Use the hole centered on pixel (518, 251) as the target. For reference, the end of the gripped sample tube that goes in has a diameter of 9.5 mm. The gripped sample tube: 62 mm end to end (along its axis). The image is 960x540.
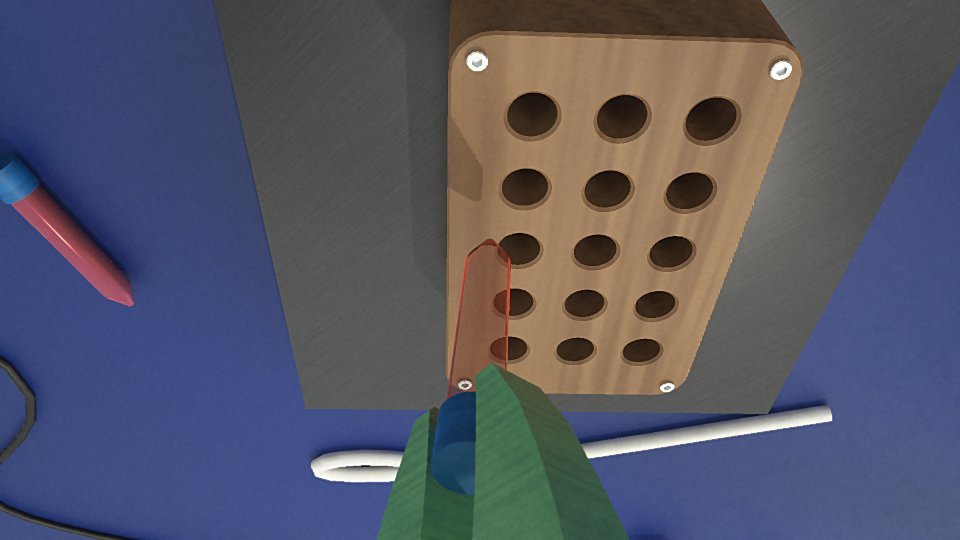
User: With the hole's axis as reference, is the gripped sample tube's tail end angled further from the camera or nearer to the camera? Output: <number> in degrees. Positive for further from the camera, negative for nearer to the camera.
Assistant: -10
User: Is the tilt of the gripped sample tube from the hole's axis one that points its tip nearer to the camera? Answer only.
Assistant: no
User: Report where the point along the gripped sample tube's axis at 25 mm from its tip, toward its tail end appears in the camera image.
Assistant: (483, 312)
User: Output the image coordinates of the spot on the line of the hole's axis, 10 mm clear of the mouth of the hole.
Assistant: (521, 281)
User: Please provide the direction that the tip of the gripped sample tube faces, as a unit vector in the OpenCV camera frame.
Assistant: [0.06, -0.55, 0.83]
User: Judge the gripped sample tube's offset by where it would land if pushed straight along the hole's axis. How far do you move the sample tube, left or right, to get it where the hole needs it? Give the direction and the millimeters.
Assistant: 6 mm right
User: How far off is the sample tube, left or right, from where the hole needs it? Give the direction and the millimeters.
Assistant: 6 mm left
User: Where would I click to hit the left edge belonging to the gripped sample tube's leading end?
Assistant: (484, 243)
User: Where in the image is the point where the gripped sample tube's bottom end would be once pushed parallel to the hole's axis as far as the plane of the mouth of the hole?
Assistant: (488, 216)
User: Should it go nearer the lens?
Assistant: No
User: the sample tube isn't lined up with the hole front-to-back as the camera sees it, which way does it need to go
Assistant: back, away from the camera
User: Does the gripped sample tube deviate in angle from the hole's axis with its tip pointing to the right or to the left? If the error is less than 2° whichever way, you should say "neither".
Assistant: right
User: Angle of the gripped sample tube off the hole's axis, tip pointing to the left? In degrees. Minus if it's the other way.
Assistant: -3
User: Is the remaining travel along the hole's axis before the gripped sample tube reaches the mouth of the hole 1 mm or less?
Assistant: no
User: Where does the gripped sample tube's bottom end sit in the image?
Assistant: (489, 243)
